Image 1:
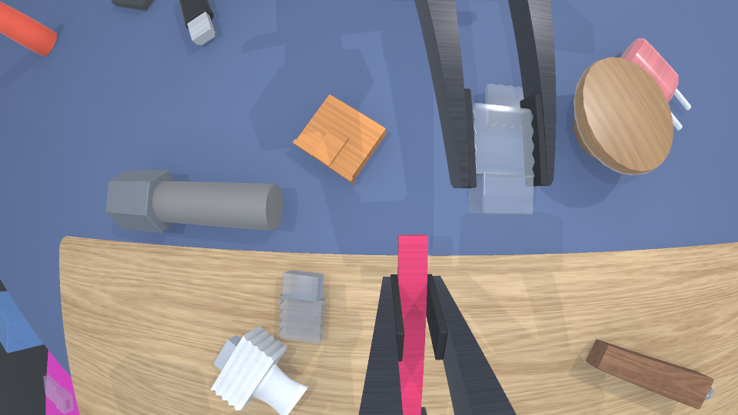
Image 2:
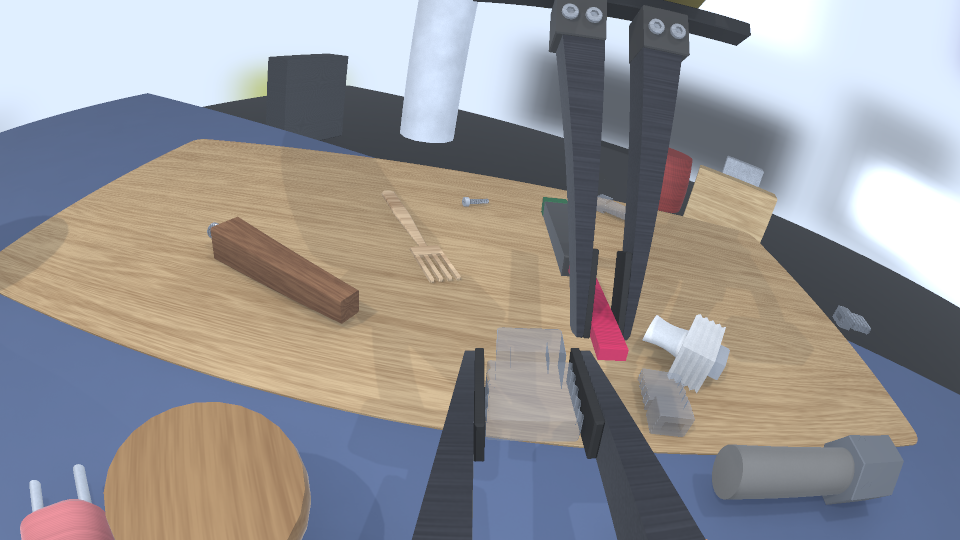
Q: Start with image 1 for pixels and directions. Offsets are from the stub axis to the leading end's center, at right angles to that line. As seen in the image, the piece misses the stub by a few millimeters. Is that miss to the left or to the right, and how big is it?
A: To the right, 27.1 mm

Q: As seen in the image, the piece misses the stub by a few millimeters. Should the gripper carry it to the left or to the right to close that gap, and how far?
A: To the left, 27.1 mm
